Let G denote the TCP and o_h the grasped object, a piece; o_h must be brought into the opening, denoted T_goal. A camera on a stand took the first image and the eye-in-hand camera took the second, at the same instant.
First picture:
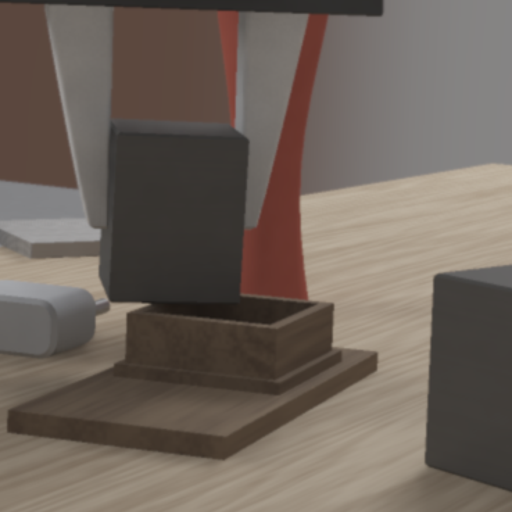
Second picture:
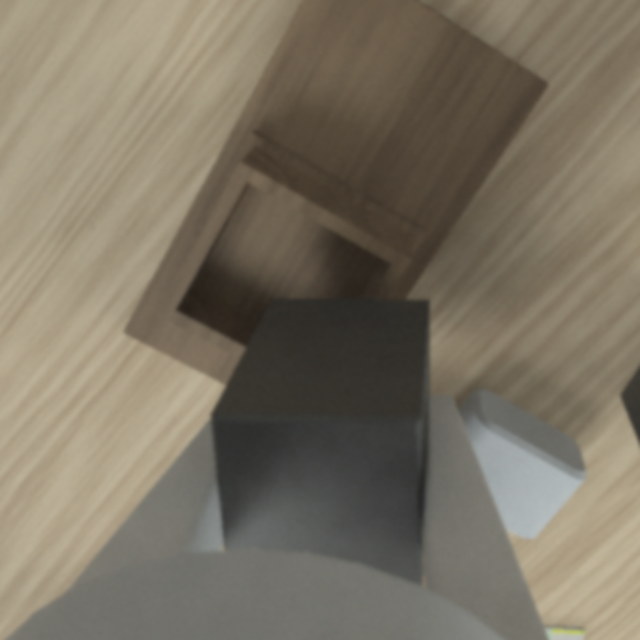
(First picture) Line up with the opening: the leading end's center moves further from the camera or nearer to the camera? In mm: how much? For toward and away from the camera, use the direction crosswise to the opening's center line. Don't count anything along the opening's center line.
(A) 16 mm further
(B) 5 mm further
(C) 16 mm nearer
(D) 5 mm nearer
C
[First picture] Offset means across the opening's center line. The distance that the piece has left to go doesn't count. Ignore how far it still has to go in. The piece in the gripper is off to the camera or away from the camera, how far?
Away from the camera, 16 mm.
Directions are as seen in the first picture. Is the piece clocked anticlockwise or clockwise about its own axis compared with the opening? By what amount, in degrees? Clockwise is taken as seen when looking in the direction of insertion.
31.7° anticlockwise
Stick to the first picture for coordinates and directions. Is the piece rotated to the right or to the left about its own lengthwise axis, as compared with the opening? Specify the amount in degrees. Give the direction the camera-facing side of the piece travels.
31.7° right
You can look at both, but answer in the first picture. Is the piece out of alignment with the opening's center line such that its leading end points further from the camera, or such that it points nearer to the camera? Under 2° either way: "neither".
neither
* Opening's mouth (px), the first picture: [233, 307]
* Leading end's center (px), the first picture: [167, 291]
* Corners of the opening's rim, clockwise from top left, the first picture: [143, 311], [200, 291], [319, 303], [270, 325]
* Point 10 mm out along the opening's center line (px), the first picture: [235, 267]
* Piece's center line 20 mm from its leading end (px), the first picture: [171, 214]
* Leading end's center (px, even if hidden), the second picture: [354, 366]
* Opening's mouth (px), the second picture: [281, 287]
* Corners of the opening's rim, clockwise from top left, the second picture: [247, 182], [391, 263], [313, 383], [174, 310]
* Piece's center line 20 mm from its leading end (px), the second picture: [340, 423]
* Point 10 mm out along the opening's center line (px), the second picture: [271, 310]
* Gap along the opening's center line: 1 mm
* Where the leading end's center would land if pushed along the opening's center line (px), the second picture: [354, 364]
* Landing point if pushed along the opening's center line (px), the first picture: [167, 294]
